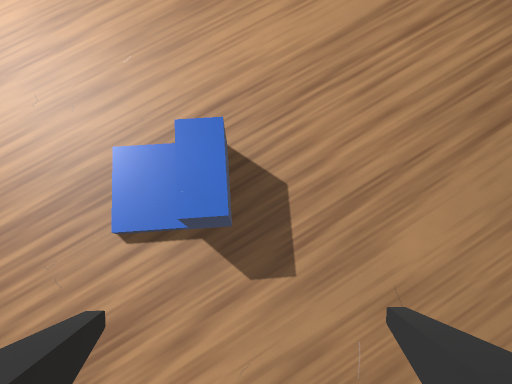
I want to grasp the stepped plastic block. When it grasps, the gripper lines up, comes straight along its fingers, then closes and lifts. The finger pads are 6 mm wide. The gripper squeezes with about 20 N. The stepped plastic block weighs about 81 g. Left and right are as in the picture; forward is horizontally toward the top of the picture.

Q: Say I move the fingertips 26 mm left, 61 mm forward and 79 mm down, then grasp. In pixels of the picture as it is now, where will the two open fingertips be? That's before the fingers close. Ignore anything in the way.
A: (123, 182) and (278, 182)

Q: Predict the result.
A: It's held firmly, and lifts cleanly.

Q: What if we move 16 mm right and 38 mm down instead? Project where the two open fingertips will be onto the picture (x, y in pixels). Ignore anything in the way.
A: (182, 306) and (390, 303)

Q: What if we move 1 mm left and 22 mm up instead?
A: (66, 329) and (414, 324)

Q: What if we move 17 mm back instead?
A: (100, 378) and (390, 373)

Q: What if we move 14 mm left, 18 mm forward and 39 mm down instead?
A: (112, 260) and (315, 258)
